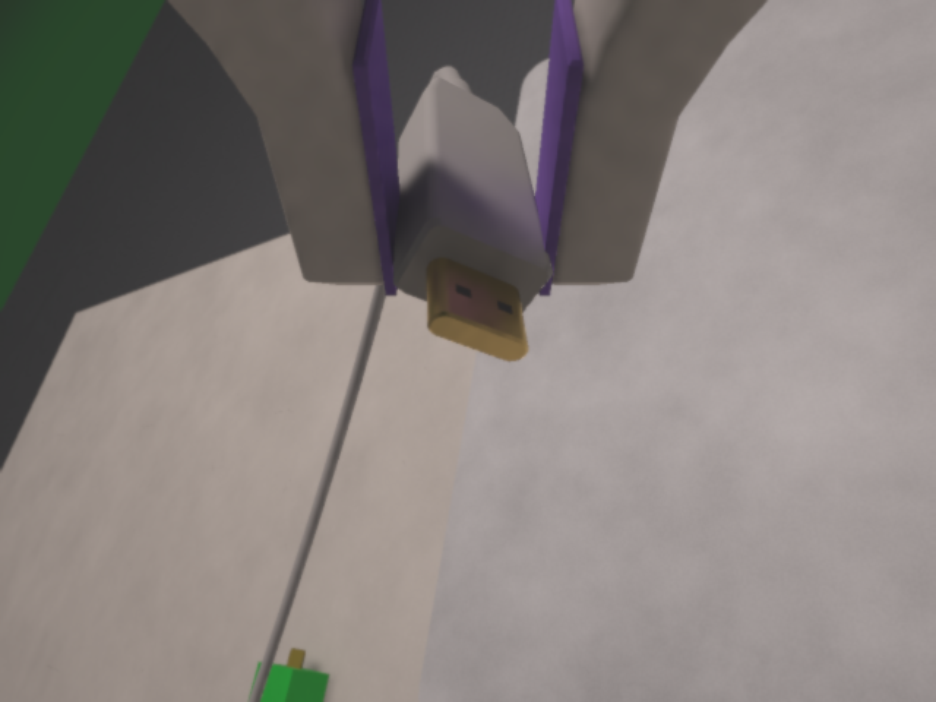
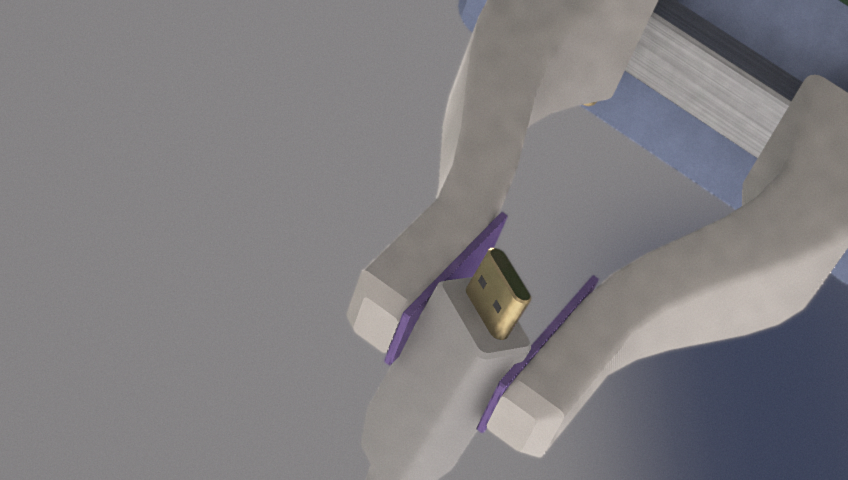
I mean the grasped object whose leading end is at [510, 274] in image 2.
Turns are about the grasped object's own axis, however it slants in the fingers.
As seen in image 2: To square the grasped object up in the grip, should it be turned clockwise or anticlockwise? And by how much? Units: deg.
29° anticlockwise
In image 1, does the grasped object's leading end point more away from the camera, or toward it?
Toward
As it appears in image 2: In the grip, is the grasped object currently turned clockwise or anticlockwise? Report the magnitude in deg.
29° clockwise
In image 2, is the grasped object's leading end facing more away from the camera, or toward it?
Toward
